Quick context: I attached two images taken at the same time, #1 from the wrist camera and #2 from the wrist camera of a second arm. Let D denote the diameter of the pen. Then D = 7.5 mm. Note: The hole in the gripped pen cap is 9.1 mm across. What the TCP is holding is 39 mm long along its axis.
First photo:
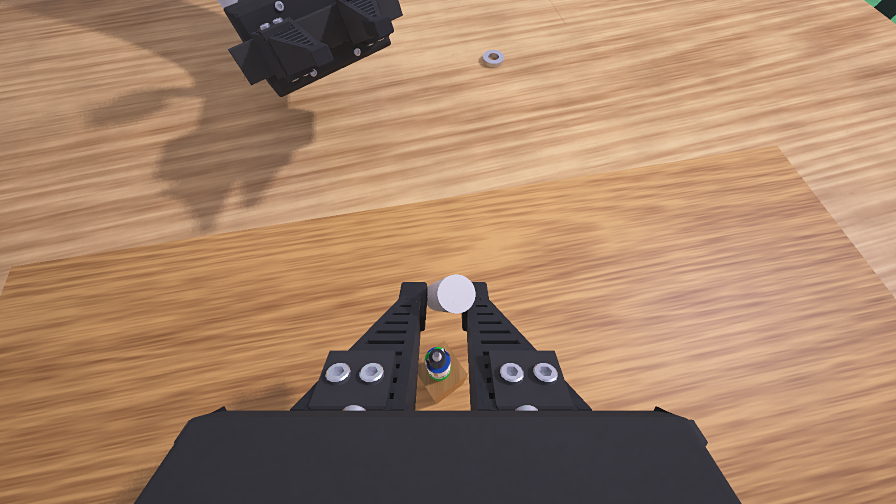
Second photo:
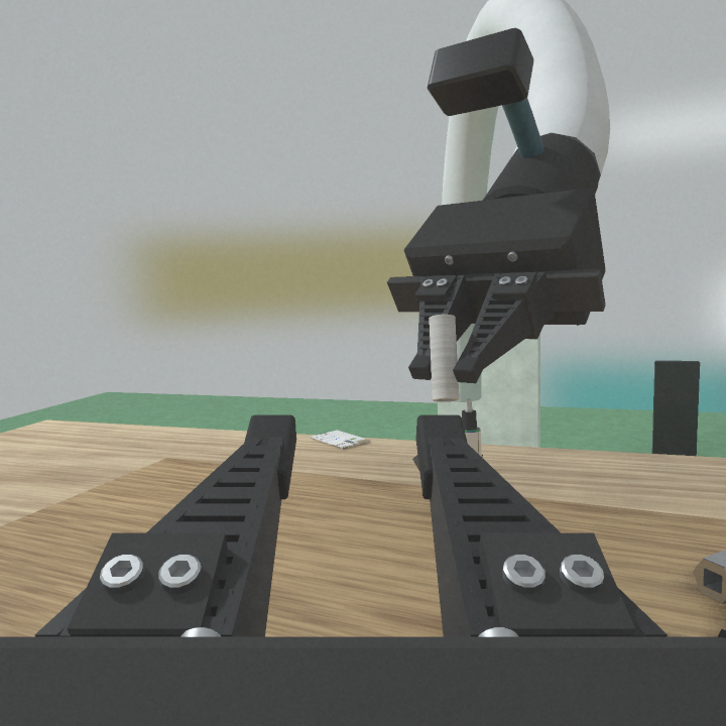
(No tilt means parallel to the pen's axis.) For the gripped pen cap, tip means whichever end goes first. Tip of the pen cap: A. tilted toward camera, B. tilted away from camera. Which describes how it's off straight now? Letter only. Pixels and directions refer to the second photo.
A

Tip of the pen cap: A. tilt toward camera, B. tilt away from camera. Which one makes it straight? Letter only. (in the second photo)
B

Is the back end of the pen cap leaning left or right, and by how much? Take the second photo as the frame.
Left, 2°

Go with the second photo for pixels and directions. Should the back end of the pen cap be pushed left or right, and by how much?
Right, 2°

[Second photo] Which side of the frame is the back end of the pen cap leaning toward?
Left

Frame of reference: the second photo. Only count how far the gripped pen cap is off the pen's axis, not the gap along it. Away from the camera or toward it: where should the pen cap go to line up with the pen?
Away from it

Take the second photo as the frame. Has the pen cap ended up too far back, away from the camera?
No

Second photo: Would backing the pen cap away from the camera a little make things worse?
No

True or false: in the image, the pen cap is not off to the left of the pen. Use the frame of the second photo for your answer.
False
